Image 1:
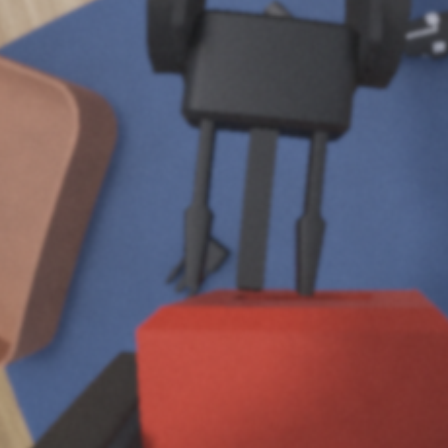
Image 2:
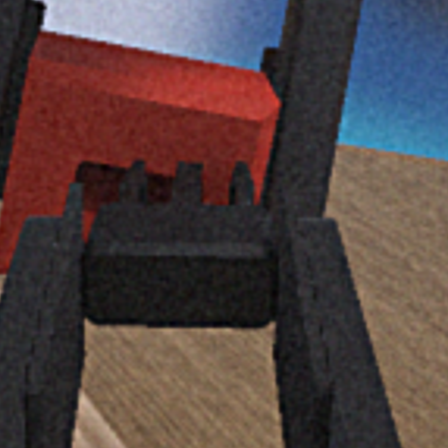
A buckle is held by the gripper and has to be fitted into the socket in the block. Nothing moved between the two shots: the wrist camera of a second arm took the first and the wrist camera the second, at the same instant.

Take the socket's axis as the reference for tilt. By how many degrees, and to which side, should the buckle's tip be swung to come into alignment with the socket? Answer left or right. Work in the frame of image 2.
5.1 degrees, left
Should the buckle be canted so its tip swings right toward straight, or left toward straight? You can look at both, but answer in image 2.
Left
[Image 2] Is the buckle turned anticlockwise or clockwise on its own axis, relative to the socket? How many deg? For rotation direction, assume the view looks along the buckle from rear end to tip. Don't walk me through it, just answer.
Anticlockwise, 11.1°
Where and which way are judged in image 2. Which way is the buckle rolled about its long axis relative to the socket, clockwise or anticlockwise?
Anticlockwise
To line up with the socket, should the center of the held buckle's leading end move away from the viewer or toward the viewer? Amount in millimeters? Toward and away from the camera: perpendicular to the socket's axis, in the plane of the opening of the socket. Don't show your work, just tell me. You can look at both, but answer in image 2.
Away, 1.3 mm
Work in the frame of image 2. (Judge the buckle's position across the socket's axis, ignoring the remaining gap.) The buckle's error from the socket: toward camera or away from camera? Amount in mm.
Toward camera, 1.3 mm.
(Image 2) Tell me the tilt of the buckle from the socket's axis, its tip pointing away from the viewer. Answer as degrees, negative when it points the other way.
1.1
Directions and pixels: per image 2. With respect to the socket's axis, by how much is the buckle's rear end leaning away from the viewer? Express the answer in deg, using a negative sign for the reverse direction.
-1.1
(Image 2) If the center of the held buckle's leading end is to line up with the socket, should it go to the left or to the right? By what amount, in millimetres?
Left, 7.7 mm
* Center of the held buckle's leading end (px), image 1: (249, 289)
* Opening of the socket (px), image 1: (303, 297)
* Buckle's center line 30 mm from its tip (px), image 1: (271, 69)
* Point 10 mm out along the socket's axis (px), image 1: (303, 224)
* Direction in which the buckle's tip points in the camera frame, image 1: [-0.09, 1.00, 0.04]
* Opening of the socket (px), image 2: (138, 195)
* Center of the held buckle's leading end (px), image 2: (189, 184)
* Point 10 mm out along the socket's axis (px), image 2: (138, 220)
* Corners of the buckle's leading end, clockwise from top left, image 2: (132, 159), (247, 161), (246, 208), (132, 206)
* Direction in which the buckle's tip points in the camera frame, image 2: [0.00, -0.14, 0.99]
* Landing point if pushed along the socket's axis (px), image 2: (189, 181)
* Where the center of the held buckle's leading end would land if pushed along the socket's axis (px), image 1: (249, 299)
